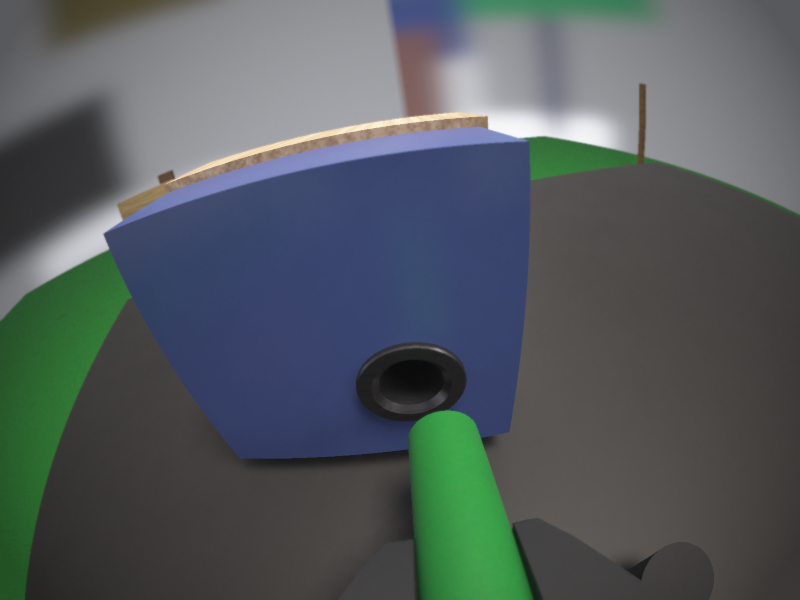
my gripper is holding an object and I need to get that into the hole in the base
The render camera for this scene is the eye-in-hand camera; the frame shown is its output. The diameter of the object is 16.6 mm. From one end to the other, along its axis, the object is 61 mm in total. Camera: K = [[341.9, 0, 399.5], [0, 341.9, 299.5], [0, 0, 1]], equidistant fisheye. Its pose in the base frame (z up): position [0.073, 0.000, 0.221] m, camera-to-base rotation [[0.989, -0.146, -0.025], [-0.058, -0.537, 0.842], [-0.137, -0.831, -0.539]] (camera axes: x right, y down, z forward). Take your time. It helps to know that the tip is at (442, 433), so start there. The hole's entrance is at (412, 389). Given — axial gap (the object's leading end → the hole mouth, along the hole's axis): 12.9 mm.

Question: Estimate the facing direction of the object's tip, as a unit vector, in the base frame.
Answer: [0.00, 0.96, -0.27]
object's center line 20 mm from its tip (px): (454, 495)
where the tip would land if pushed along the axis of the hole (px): (435, 394)
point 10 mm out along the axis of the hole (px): (415, 419)
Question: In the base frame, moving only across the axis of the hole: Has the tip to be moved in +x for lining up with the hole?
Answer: no
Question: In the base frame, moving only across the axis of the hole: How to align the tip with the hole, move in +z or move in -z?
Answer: +z
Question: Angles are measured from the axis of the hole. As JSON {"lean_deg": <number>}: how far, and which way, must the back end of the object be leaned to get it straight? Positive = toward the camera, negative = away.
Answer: {"lean_deg": -16}
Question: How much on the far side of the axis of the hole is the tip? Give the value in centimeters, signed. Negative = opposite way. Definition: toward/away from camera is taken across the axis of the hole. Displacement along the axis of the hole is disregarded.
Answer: 0.35
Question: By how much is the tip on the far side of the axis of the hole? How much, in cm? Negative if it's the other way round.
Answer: 0.35
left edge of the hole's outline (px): (379, 393)
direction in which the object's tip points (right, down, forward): [-0.02, -0.29, 0.96]
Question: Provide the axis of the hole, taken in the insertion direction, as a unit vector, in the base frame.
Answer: [0.00, 1.00, 0.00]
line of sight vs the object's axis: 40°
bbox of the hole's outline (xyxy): [378, 365, 444, 409]
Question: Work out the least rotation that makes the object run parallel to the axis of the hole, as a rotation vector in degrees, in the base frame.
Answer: [16, 0, 0]
